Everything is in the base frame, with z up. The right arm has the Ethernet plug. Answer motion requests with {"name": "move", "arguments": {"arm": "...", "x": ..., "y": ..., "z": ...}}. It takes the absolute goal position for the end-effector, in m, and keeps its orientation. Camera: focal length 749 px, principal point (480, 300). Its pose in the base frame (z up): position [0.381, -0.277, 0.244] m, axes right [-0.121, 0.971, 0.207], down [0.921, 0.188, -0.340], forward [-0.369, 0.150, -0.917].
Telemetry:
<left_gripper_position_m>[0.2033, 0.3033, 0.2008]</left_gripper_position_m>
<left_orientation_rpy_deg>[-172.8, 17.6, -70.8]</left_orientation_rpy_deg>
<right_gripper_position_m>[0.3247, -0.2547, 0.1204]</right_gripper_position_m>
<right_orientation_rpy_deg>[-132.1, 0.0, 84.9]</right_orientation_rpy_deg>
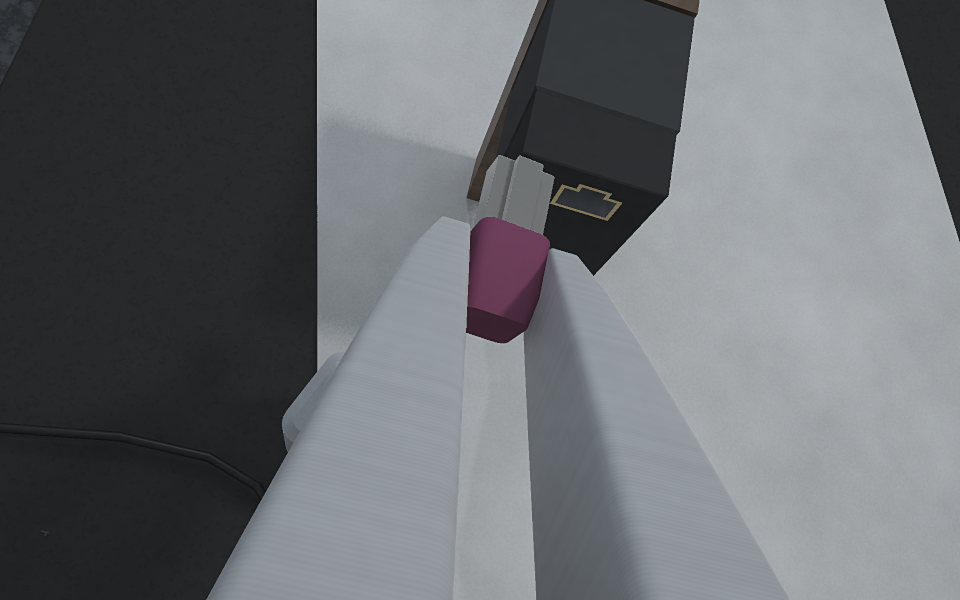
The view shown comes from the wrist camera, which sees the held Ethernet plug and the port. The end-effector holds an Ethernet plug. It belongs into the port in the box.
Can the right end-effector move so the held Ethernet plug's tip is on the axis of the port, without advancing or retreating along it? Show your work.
Now at [0.3247, -0.2547, 0.1204]
Move by [0.0017, 0.0186, -0.0196]
x: 0.3247 + 0.0017 = 0.3264
y: -0.2547 + 0.0186 = -0.2361
z: 0.1204 - 0.0196 = 0.1008
Answer: {"name": "move", "arguments": {"arm": "right", "x": 0.3264, "y": -0.2361, "z": 0.1008}}
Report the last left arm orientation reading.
[-172.8, 17.6, -70.8]
